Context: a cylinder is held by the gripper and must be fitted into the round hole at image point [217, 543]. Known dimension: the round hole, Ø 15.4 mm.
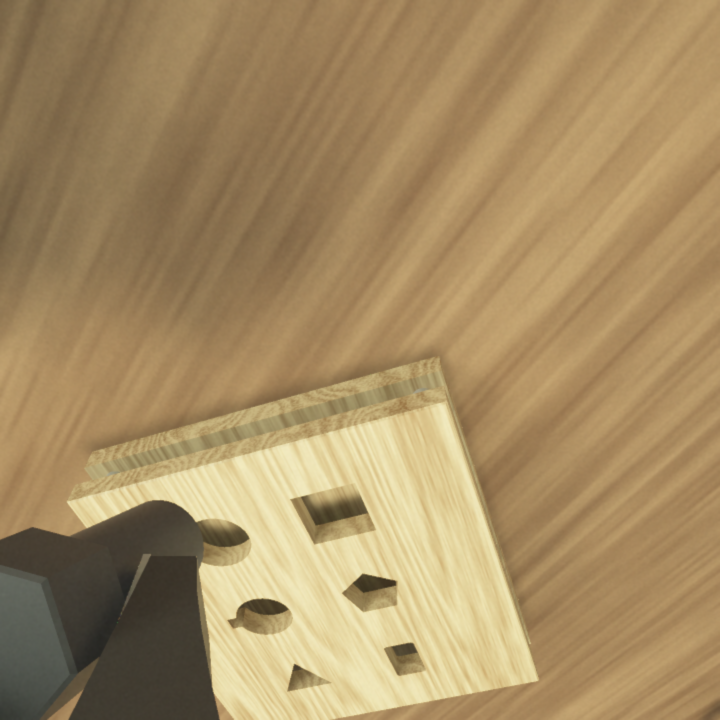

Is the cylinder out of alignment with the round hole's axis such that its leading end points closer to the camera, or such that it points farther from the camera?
farther

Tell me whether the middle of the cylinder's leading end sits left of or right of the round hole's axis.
left

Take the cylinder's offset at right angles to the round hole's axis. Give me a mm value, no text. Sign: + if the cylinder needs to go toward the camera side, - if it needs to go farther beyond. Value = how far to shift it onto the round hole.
-36.0

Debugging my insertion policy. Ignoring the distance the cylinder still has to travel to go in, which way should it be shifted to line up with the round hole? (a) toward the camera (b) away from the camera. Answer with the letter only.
b

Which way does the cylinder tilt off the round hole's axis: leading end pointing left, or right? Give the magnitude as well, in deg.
right, 19°

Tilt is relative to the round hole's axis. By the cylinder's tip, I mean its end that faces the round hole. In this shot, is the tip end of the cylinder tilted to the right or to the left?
It's tilted to the right.
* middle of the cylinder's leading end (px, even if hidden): [164, 543]
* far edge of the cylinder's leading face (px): [149, 576]
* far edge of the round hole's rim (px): [210, 565]
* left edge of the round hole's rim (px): [183, 535]
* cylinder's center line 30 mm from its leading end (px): [37, 619]
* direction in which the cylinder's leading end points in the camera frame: [0.19, -0.02, 0.98]
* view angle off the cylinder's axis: 31°
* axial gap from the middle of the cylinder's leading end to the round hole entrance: 34.3 mm
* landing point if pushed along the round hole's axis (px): [207, 410]
